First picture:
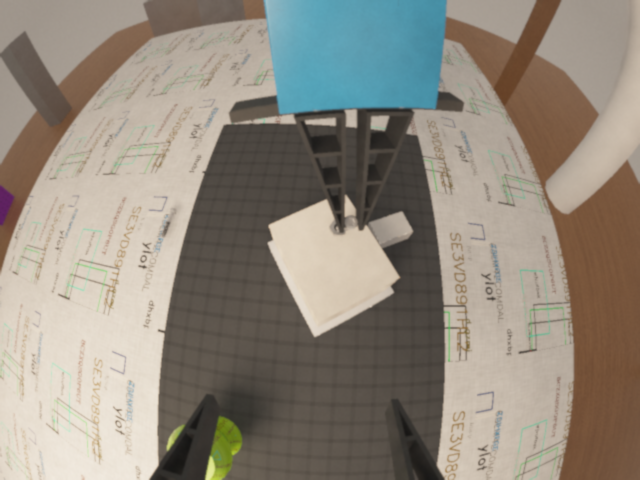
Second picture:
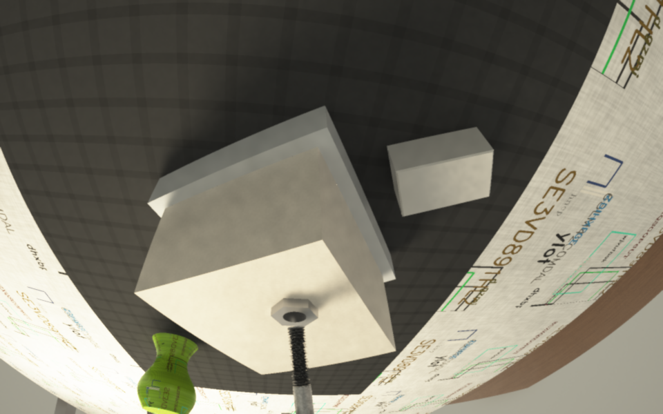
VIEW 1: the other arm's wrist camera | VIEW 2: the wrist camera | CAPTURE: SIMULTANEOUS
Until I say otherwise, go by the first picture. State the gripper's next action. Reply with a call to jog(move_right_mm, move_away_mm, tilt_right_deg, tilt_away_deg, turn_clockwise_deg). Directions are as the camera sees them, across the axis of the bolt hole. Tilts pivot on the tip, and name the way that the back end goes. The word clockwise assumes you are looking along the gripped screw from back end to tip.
jog(-0.9, 2.1, -9, 19, 0)
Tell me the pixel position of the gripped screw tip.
[339, 228]
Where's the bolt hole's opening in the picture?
[338, 227]
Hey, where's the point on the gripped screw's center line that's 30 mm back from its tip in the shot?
[348, 223]
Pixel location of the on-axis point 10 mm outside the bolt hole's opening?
[340, 221]
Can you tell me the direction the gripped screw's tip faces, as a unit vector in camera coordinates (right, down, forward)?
[-0.12, 0.06, 0.99]
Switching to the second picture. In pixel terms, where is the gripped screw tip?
[296, 327]
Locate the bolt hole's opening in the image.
[294, 317]
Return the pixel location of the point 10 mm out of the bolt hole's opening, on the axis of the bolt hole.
[294, 345]
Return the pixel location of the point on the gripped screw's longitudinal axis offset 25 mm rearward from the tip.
[303, 402]
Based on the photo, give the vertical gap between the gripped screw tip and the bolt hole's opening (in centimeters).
0.25 cm
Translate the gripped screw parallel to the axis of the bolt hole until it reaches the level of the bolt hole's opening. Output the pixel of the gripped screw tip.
[296, 320]
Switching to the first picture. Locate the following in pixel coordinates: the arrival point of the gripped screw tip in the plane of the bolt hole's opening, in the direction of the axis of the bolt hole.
[339, 229]
